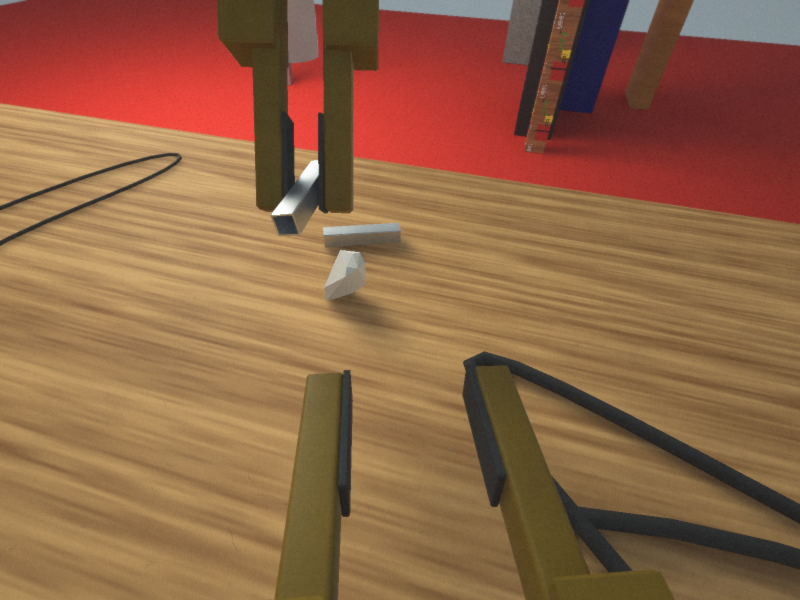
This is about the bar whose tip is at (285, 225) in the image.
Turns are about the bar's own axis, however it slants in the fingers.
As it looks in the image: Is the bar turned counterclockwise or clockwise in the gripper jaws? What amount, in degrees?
counterclockwise, 10.5 degrees
